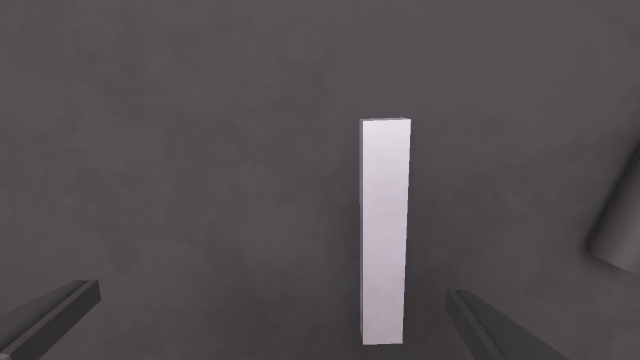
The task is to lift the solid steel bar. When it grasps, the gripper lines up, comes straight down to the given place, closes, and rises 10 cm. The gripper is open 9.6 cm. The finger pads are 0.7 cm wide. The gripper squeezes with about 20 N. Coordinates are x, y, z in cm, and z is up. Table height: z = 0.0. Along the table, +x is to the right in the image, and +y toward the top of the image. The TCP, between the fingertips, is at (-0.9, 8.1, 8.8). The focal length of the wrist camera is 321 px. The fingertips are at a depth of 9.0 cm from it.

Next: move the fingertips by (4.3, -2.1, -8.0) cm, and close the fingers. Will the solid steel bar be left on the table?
No

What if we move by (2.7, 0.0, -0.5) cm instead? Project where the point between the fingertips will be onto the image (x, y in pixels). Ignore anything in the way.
(366, 283)

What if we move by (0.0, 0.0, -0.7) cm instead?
(278, 280)

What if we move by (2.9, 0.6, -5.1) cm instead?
(356, 209)
